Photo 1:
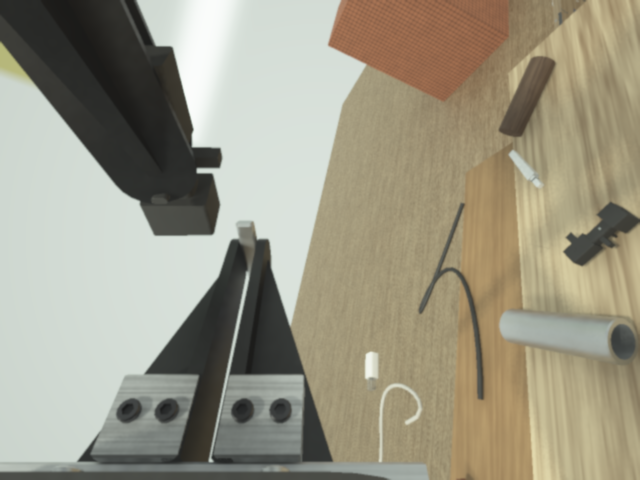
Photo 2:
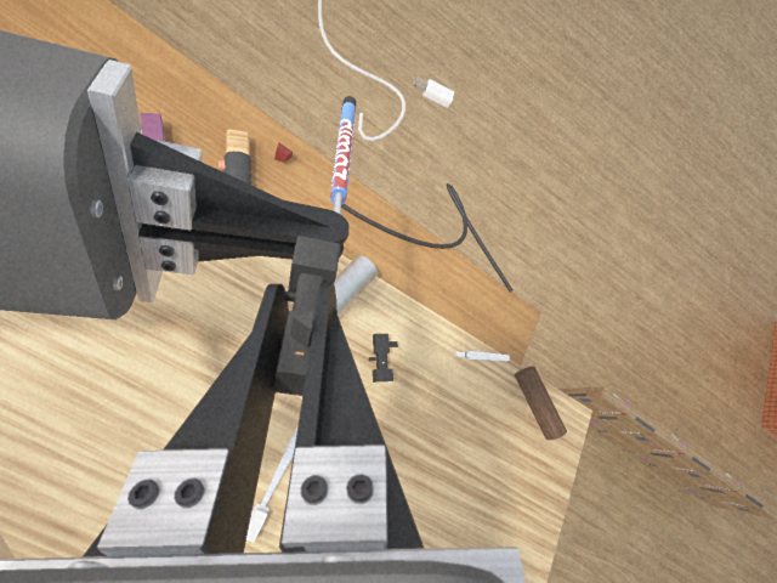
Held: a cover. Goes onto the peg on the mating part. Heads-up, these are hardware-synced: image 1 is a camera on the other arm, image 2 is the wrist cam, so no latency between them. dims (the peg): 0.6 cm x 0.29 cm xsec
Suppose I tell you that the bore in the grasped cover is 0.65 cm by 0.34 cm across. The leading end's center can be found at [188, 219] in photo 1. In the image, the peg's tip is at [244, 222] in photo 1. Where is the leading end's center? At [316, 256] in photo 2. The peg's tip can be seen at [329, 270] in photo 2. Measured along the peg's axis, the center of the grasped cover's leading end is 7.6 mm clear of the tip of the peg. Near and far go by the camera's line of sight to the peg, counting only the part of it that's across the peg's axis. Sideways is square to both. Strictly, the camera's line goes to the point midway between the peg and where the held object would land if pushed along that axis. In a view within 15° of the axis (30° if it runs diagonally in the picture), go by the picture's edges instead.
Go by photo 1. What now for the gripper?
Move the cover 15 mm right and 1 mm away from the camera. Then slide it straight on.

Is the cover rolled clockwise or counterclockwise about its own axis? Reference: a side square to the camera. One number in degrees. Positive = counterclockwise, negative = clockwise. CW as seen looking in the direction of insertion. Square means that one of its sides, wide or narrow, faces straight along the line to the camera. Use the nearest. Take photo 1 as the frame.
-24

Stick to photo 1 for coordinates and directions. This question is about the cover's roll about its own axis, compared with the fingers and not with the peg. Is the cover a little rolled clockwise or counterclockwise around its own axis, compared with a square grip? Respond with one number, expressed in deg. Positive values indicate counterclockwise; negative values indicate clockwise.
-16

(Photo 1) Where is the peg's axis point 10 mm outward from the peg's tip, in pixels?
[239, 198]

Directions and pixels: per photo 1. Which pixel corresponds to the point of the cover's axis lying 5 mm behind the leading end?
[184, 206]

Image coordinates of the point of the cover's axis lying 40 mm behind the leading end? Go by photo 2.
[297, 367]

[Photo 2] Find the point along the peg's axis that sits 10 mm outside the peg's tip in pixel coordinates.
[327, 291]

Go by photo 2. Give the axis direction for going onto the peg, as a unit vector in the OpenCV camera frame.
[0.00, -0.78, 0.63]

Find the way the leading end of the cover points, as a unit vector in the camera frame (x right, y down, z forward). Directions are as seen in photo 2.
[0.03, -0.80, 0.60]

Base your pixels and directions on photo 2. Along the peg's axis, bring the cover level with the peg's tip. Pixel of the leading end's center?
[318, 239]

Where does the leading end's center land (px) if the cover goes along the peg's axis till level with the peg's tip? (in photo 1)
[195, 237]
